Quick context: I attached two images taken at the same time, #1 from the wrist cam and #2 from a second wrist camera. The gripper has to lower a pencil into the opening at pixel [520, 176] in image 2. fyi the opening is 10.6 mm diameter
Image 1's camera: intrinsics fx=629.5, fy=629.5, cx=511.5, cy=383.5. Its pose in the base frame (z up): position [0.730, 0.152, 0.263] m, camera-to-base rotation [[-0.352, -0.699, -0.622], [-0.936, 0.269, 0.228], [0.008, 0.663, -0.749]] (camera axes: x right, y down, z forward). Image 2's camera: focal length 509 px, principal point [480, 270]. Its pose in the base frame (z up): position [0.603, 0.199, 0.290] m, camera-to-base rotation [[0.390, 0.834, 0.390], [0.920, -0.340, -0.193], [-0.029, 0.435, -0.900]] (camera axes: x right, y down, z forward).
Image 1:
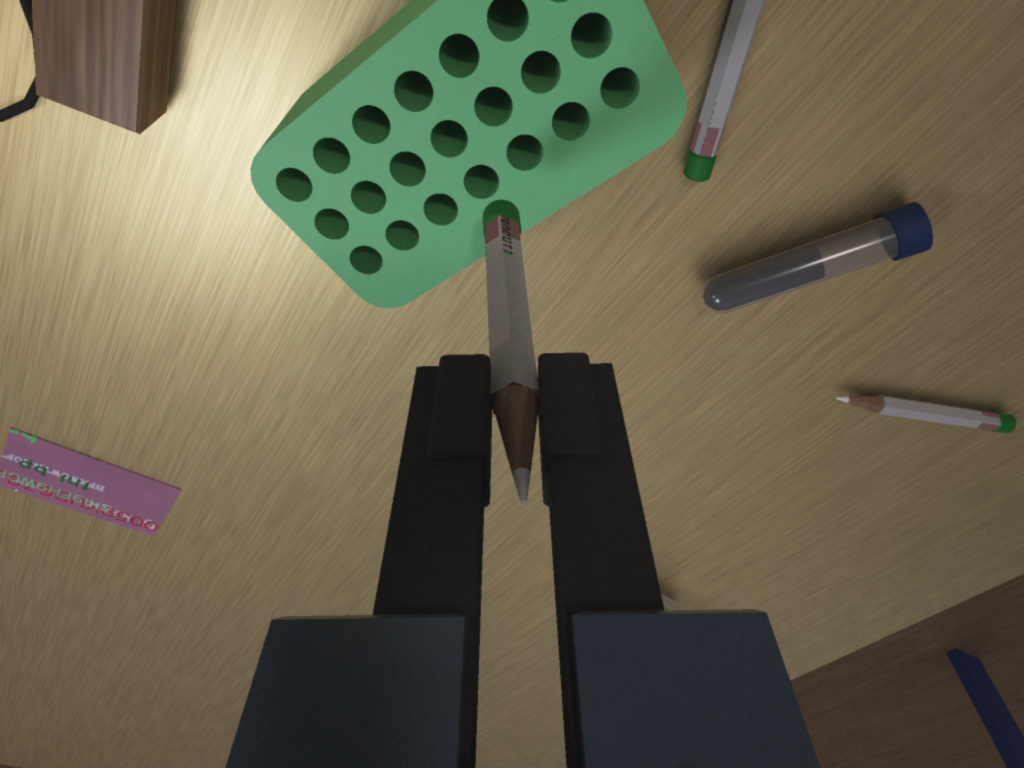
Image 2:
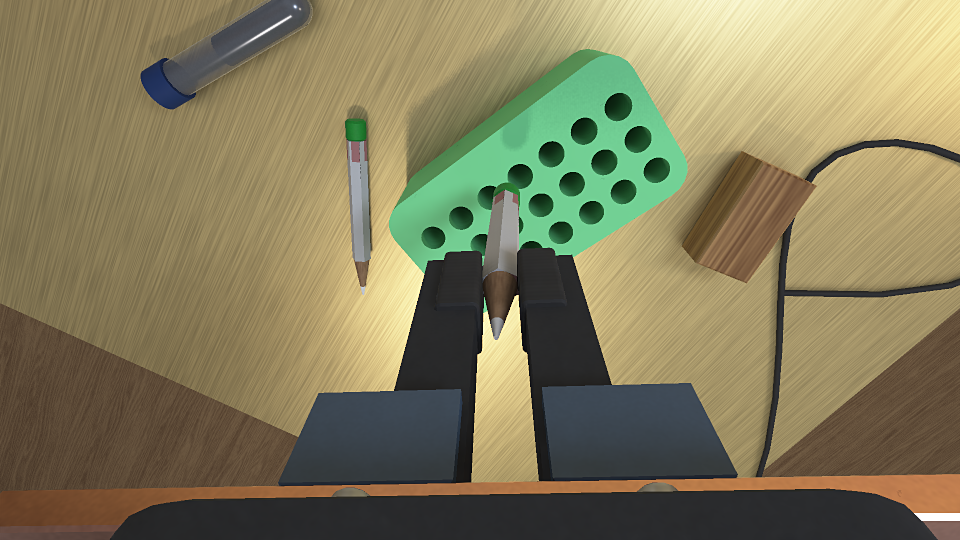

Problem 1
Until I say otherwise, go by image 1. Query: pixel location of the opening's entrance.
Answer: [481, 182]
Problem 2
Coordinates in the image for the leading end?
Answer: [500, 215]
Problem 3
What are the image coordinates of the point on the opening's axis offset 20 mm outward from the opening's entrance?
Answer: [479, 213]
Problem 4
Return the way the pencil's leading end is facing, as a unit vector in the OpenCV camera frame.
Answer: [-0.05, -0.66, 0.75]
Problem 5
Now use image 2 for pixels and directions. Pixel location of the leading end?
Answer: [506, 194]
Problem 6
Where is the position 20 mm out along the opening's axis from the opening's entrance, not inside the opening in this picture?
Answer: [522, 191]
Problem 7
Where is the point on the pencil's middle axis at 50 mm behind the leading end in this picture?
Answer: [502, 248]
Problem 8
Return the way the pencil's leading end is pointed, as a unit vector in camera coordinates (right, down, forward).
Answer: [0.07, -0.44, 0.90]
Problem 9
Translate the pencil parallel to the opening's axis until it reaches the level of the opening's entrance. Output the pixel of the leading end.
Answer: [505, 178]
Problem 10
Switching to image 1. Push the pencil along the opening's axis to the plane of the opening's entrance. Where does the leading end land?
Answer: [501, 180]
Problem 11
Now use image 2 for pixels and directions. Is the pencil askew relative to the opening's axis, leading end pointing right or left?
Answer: Right
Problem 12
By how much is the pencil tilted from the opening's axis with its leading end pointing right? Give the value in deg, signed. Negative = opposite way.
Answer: 2
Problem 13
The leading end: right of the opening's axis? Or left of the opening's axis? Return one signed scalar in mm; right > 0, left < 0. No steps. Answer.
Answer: -5.9
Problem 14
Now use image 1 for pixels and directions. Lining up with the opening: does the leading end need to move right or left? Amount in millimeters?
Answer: Left, 5.8 mm
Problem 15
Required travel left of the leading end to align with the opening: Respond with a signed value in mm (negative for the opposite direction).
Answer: 5.8
